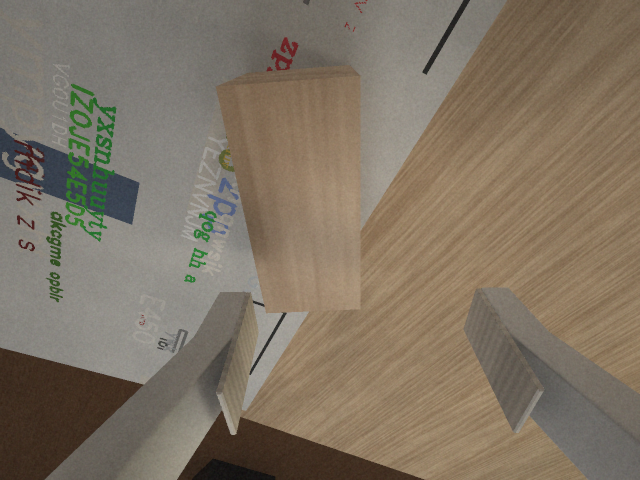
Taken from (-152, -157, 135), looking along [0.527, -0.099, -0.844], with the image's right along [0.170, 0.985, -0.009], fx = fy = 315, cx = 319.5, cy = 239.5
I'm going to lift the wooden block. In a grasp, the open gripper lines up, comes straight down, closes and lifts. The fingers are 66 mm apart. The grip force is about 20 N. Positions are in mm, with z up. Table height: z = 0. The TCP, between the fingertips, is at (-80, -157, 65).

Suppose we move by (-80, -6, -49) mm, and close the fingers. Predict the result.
The fingers miss it, and close on air.

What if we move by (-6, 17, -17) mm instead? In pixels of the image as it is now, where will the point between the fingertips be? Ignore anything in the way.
(405, 256)

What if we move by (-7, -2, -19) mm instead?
(349, 256)

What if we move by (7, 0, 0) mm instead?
(363, 327)

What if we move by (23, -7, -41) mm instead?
(341, 284)

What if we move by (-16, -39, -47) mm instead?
(252, 212)

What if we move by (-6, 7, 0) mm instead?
(381, 294)

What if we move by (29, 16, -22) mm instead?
(401, 317)

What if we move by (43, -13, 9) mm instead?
(338, 418)
